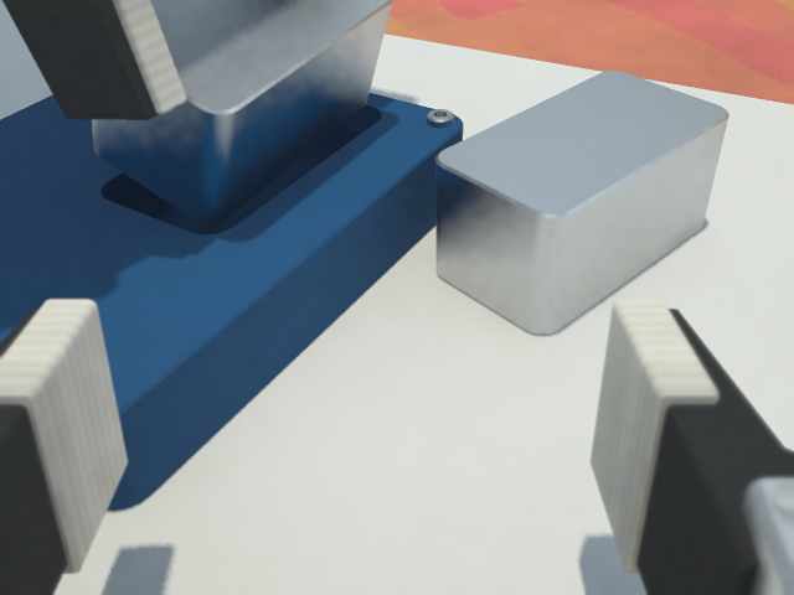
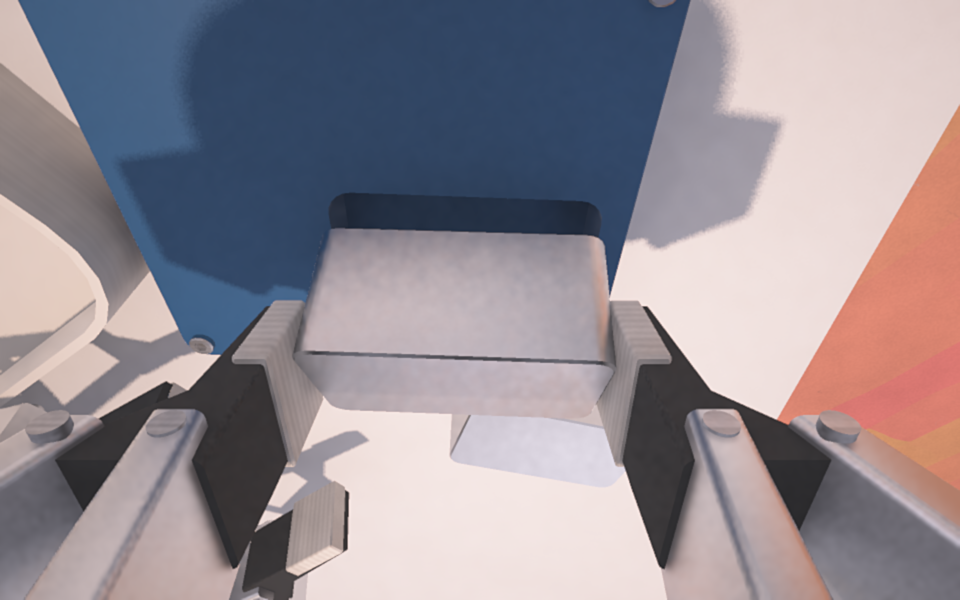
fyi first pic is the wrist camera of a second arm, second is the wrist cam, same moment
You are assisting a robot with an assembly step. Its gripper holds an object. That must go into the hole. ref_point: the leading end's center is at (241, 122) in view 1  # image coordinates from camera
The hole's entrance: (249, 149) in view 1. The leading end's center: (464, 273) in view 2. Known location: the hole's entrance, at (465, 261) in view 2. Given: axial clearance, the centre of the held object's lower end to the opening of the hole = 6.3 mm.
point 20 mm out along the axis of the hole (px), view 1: (235, 62)
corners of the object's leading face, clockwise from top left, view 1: (87, 149), (264, 37), (370, 99), (211, 230)
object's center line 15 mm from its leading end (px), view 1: (247, 64)
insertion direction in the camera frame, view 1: [0.04, 0.77, 0.63]
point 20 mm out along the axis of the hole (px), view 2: (462, 318)
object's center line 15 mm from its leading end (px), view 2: (460, 333)
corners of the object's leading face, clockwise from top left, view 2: (320, 227), (604, 235), (579, 311), (354, 303)
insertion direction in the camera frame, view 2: [0.00, -0.65, 0.76]
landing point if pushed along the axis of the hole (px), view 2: (465, 257)
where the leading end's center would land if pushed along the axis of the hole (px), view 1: (245, 148)
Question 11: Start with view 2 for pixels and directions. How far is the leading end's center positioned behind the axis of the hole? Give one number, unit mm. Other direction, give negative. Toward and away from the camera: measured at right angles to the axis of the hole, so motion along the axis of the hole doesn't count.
-1.2
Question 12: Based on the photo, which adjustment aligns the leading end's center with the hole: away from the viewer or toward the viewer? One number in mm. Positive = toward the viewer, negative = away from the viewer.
-1.2
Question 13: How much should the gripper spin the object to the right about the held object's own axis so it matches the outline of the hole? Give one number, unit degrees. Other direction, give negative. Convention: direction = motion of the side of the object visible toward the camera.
2
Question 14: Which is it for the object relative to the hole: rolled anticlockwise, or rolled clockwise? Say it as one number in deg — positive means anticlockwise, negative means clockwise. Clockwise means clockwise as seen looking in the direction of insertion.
2
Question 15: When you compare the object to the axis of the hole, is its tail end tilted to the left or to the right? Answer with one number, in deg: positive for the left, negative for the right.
1
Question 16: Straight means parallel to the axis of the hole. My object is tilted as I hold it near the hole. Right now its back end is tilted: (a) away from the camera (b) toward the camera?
a
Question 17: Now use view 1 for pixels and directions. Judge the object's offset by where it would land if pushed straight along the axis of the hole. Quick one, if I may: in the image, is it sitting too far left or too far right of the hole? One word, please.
left
